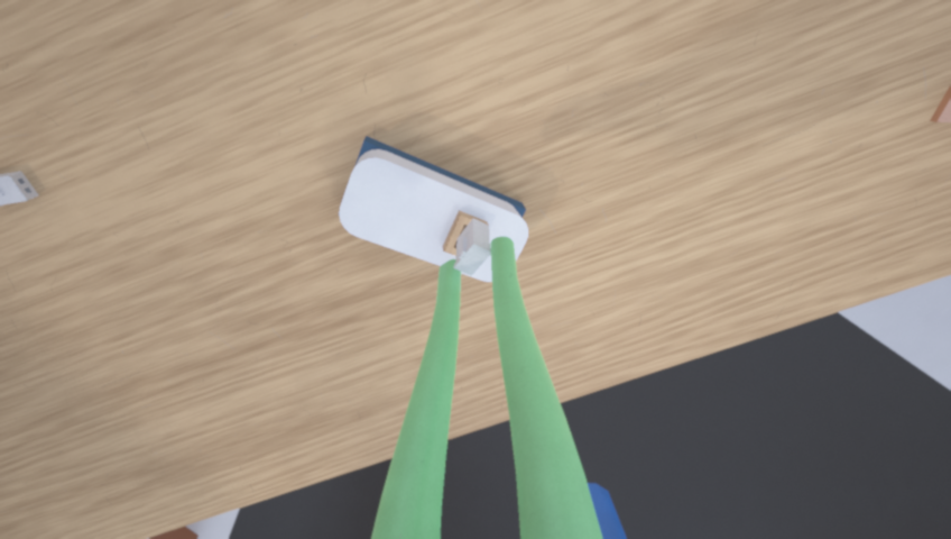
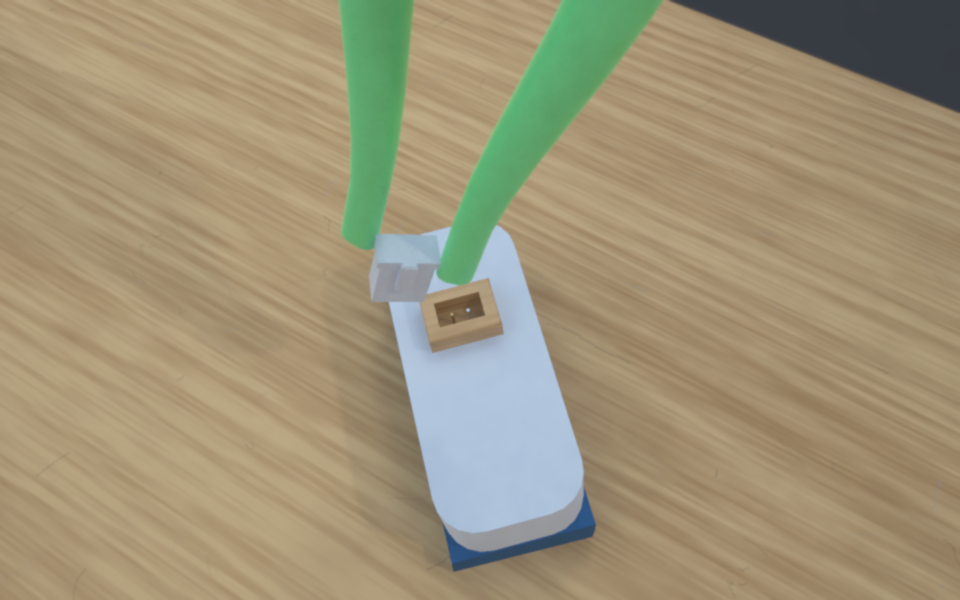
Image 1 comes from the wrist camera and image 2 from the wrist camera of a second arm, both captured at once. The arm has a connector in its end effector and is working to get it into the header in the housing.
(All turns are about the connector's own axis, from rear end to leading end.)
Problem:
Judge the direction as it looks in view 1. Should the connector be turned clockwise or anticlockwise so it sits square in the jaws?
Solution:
clockwise

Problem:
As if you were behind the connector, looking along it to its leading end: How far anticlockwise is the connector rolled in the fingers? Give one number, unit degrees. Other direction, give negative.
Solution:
25.5

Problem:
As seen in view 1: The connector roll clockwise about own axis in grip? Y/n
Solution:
no

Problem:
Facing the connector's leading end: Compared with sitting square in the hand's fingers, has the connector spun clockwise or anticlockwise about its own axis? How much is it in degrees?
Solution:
clockwise, 25.5°
